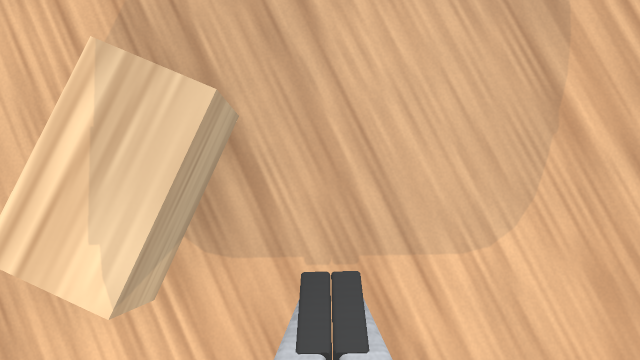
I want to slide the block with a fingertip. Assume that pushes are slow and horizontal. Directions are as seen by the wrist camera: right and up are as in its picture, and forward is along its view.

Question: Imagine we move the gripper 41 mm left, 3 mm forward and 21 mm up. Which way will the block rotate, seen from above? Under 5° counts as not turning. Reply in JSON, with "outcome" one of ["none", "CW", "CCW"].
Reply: {"outcome": "none"}
